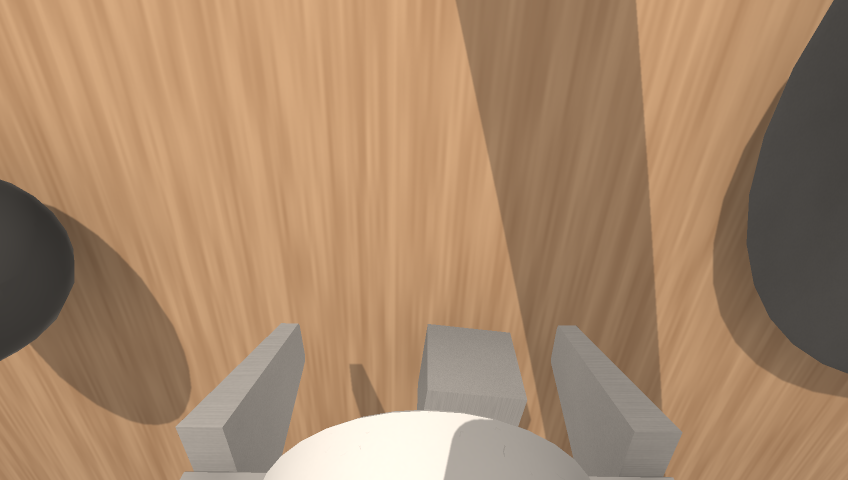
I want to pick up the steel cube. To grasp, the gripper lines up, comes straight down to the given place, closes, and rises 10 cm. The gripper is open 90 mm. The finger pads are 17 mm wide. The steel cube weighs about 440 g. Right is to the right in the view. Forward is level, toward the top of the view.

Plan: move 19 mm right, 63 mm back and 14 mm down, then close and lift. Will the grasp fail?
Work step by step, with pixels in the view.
Open fingertips: [369, 424] and [566, 426]
Their height above the table: 22 mm
Way in: clear.
The fingers overlap it by 17 mm from their tips.
Width at the pads: 38 mm
Once gripped, the pads press on it head-on.
Weight: about 440 g
Center of mass: [465, 390], 17 mm horizontally from the middle of where it's gripped
The pads can hold that.
Answer: No
